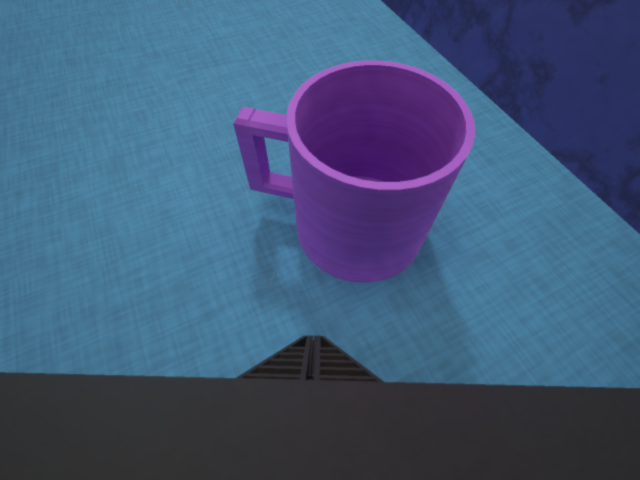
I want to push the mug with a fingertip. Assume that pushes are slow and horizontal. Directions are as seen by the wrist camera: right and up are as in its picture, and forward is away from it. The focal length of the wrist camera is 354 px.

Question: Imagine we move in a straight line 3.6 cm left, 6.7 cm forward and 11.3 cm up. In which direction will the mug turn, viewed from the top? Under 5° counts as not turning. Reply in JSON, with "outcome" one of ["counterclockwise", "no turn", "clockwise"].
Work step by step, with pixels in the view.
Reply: The push goes from (313, 341) to (258, 128).
In the view, it goes mostly up.
The center of mass is at (355, 186). Projected to the push's height, it's at (354, 191).
The push's line passes left of the center of mass.
Pushing up, left of the center of mass, turns it clockwise.
Answer: {"outcome": "clockwise"}

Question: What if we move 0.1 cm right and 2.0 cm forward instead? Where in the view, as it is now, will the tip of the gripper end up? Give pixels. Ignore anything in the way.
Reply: (315, 330)

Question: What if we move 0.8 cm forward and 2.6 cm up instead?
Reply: (313, 280)

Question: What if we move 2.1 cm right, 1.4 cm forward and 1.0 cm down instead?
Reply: (358, 353)

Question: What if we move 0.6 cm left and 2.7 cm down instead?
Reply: (299, 404)
